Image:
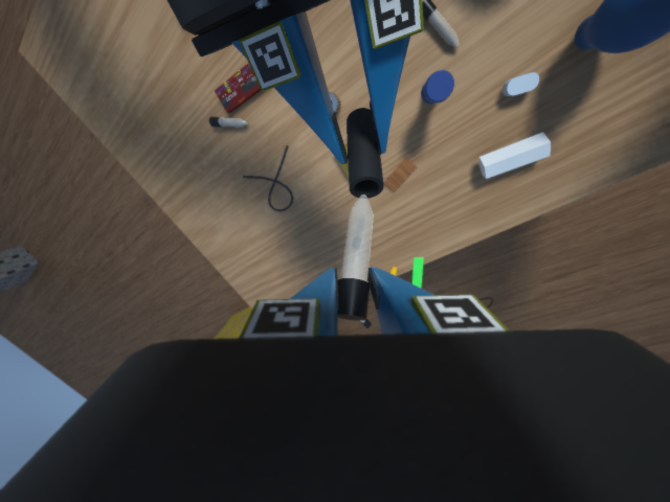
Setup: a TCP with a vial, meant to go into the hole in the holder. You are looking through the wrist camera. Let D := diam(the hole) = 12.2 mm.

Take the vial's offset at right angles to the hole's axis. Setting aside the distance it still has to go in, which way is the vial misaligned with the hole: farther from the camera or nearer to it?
Farther
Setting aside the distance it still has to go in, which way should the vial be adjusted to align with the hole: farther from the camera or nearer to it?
Nearer
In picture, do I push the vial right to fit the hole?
Yes
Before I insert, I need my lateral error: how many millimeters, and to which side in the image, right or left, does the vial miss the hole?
2 mm, left
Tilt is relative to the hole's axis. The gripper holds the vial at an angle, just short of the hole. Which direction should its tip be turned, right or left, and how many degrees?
Left, 9 degrees
